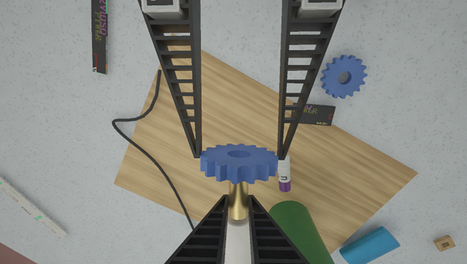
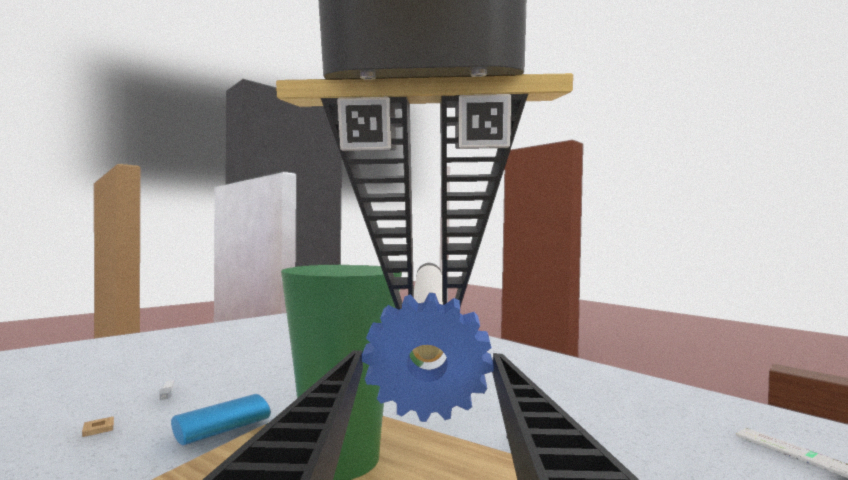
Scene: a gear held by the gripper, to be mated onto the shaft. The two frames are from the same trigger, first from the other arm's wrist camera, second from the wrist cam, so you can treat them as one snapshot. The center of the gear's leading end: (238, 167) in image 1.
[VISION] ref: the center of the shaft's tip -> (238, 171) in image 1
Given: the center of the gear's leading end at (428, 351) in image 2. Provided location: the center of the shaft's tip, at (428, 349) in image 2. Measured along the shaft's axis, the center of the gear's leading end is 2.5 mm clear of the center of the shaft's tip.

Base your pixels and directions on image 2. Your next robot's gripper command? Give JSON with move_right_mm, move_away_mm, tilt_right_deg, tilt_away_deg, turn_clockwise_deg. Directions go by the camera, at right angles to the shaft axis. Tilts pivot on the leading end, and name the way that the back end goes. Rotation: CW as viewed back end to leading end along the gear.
{"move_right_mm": 0.0, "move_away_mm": 0.1, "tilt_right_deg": 2, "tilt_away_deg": -5, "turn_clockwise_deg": 0}
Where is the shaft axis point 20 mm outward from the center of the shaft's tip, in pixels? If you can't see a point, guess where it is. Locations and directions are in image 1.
(238, 137)
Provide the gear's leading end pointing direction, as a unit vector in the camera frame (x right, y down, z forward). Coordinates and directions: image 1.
[-0.03, 0.98, 0.22]
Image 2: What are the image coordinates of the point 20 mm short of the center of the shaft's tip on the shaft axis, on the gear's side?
(427, 375)
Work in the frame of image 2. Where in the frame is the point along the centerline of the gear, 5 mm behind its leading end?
(427, 358)
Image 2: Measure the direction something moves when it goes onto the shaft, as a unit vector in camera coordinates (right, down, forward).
[0.02, -0.12, 0.99]
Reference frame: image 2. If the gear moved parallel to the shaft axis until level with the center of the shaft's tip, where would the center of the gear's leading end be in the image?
(428, 348)
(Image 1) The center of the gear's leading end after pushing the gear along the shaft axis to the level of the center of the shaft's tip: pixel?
(238, 171)
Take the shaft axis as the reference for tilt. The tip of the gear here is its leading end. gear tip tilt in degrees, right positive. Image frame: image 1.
-2
